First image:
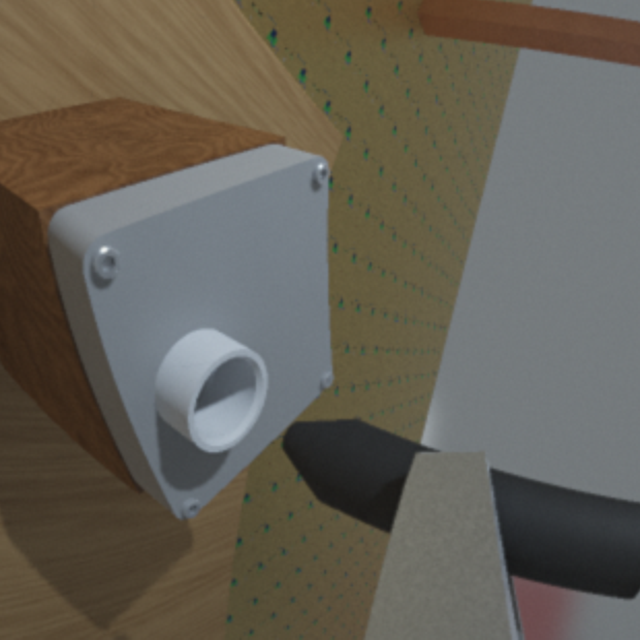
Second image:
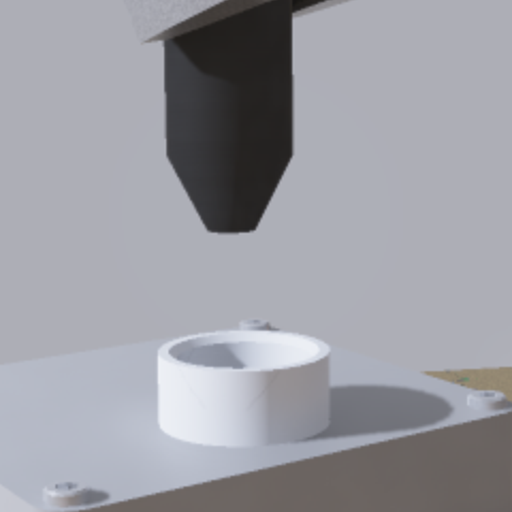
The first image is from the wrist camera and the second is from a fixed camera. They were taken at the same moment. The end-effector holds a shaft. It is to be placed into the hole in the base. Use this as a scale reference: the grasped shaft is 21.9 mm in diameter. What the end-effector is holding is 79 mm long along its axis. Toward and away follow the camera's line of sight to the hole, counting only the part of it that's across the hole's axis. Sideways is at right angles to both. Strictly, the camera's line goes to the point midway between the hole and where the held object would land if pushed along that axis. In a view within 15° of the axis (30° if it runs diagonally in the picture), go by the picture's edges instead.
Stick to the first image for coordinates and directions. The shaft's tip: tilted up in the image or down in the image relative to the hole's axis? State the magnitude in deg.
0 degrees
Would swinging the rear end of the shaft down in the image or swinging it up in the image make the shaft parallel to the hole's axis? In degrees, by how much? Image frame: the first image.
0 degrees
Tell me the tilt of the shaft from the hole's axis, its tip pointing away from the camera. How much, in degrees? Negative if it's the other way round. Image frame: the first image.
-1
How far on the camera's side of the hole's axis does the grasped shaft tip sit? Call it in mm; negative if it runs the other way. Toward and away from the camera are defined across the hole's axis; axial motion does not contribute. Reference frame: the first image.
3.7
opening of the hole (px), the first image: (230, 402)
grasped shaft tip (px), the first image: (292, 436)
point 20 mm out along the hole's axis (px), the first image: (291, 437)
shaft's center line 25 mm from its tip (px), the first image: (389, 482)
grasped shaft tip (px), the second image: (231, 230)
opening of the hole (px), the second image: (243, 349)
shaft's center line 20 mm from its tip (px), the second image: (229, 114)
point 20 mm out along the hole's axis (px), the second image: (241, 238)
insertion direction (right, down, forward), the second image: [0.01, 0.99, 0.14]
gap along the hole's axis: 22.0 mm
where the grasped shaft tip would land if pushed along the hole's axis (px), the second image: (233, 354)
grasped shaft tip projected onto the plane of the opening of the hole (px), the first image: (223, 396)
